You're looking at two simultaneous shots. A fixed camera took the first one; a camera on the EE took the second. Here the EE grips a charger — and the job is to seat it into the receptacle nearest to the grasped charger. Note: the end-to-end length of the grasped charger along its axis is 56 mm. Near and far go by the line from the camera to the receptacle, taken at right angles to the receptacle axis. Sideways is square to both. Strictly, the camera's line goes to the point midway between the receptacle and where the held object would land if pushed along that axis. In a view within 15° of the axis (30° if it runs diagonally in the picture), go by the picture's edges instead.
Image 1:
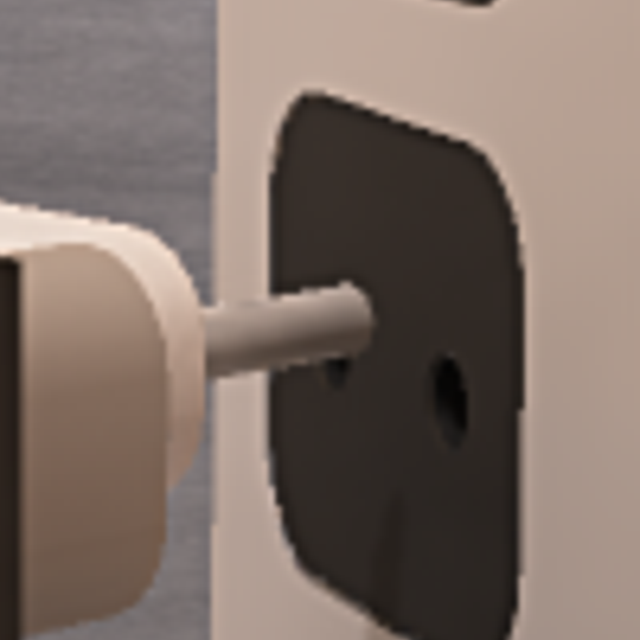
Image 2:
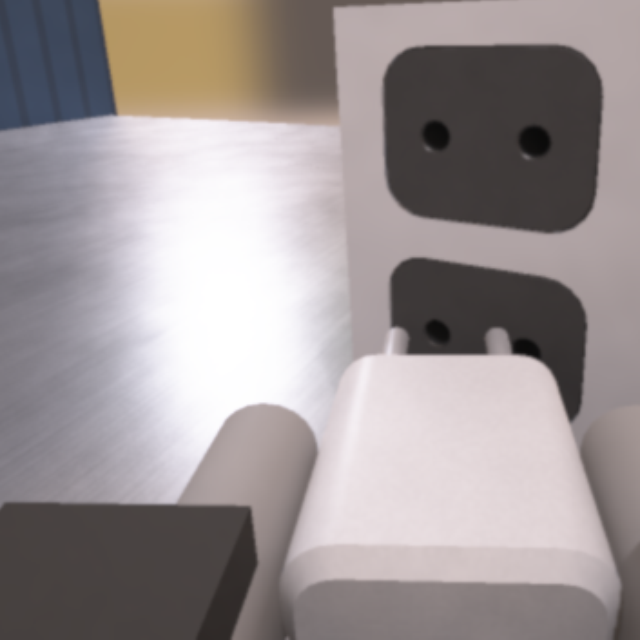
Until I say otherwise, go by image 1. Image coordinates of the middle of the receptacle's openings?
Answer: [386, 373]
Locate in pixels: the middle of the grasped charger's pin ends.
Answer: [248, 298]
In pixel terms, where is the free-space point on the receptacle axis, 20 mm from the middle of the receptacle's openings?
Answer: [92, 393]
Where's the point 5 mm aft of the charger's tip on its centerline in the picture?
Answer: [191, 308]
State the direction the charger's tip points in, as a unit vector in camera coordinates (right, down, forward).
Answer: [0.73, -0.08, 0.68]
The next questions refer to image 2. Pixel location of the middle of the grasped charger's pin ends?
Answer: [446, 336]
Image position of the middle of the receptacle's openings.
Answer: [479, 342]
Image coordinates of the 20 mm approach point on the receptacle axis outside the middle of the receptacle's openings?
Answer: [441, 397]
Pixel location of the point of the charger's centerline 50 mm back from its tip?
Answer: [448, 573]
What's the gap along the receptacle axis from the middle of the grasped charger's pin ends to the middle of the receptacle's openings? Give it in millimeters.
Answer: 8.0 mm
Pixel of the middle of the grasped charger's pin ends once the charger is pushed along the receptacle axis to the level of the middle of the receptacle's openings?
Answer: [461, 318]
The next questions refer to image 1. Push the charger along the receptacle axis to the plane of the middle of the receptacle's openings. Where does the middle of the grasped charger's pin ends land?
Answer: [363, 292]
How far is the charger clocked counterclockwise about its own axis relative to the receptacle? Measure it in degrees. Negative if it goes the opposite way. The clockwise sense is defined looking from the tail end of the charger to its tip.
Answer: 0
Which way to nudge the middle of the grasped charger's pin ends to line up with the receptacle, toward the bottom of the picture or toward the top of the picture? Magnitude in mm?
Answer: down, 5.3 mm
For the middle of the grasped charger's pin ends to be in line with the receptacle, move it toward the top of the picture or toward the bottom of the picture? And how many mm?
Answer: down, 5.3 mm
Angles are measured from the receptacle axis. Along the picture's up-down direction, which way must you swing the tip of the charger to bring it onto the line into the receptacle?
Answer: Downward
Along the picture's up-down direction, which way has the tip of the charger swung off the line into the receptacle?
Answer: Upward
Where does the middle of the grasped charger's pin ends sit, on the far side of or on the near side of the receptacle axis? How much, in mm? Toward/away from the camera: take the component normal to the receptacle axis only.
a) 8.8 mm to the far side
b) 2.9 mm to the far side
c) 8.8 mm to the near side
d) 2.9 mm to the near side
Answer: b
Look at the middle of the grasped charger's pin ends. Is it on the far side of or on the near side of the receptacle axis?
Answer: far side
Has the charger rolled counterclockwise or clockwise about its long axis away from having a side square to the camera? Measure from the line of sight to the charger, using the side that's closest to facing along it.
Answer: clockwise
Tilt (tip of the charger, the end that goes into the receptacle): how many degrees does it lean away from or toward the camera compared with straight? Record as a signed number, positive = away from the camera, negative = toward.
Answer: 23°
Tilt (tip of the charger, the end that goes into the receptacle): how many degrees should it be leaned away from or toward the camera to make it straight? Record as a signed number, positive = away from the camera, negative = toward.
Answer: -23°
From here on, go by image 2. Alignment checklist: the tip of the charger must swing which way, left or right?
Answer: right
